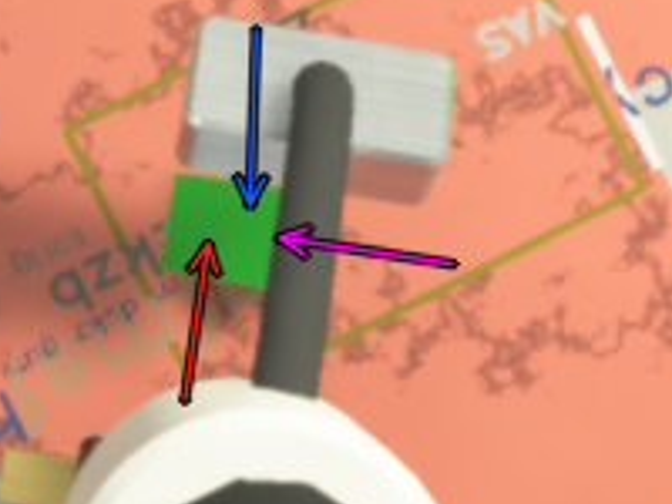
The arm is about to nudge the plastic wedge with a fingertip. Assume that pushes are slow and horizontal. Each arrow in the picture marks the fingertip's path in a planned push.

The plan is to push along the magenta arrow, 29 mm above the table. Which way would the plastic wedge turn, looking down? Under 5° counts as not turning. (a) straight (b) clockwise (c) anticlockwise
a
